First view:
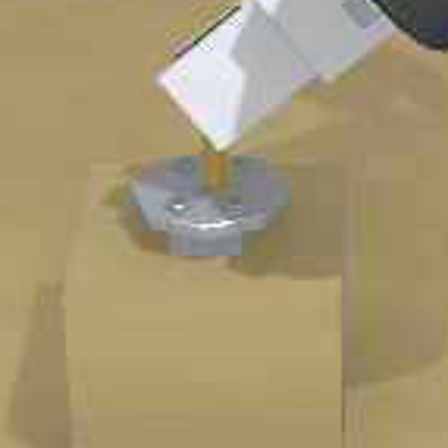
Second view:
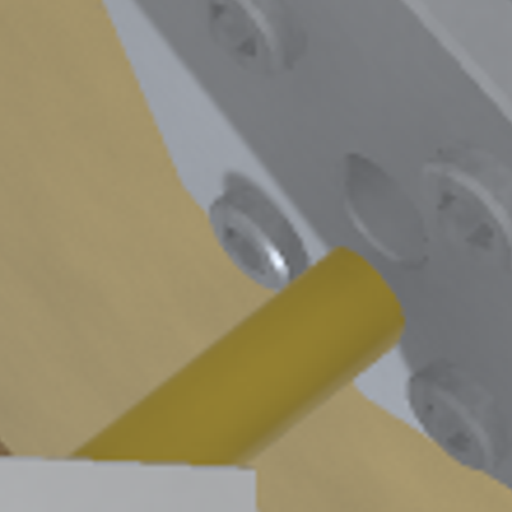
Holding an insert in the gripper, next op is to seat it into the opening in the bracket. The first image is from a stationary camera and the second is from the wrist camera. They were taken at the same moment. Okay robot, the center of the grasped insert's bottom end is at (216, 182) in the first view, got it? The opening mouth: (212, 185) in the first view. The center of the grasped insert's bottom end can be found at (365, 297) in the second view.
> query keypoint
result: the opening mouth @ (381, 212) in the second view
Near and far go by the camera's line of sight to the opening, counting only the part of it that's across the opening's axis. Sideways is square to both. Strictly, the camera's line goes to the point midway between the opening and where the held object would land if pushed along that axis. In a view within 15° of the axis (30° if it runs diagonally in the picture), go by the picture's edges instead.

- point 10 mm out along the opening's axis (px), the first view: (211, 150)
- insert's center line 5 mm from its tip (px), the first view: (215, 165)
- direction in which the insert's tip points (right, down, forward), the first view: [0.05, 0.91, 0.40]
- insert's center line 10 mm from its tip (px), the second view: (209, 419)
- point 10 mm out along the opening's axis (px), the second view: (231, 341)
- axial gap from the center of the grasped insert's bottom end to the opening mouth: 2.5 mm
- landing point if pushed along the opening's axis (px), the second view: (401, 265)
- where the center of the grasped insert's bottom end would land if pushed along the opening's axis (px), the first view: (216, 191)

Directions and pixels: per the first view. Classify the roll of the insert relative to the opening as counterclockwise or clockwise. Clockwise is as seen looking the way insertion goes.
clockwise

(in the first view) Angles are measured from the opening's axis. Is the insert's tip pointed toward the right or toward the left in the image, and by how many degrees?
Toward the right, 3°

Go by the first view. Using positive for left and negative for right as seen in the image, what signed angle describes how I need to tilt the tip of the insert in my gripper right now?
3°

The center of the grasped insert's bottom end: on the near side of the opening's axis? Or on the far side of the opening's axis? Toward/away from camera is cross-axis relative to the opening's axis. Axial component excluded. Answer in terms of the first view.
near side

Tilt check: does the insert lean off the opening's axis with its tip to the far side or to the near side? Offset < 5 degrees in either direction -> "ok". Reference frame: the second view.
ok

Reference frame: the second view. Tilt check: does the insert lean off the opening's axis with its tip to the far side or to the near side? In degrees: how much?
0 degrees
